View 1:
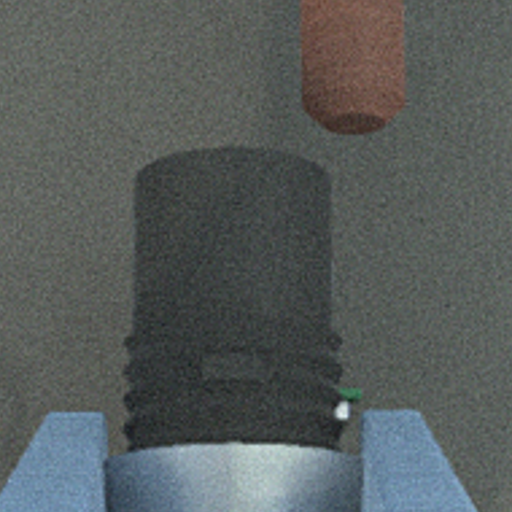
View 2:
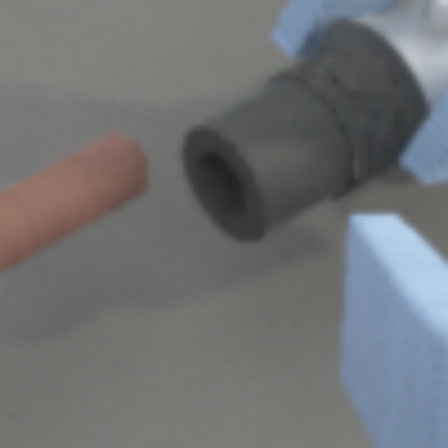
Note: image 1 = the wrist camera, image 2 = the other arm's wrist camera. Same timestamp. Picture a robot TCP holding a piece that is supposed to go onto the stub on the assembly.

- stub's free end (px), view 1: (354, 124)
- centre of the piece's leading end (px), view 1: (232, 180)
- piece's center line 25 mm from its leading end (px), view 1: (233, 470)
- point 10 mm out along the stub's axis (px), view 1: (356, 236)
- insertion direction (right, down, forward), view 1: [-0.01, -0.98, 0.20]
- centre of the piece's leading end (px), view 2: (222, 185)
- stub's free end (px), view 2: (137, 158)
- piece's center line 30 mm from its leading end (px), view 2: (394, 88)
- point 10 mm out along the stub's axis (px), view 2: (196, 126)
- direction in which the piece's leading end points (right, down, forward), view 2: [-0.81, 0.45, -0.37]
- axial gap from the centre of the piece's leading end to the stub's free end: 5.5 mm
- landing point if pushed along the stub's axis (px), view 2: (188, 204)
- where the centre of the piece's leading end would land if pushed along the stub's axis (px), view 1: (232, 118)
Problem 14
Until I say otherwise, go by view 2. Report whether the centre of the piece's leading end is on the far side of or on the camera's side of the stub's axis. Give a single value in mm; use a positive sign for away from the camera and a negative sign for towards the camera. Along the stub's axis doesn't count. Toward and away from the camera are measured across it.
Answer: -6.5
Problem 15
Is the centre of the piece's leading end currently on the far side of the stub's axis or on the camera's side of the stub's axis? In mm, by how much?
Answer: camera's side, 6.5 mm
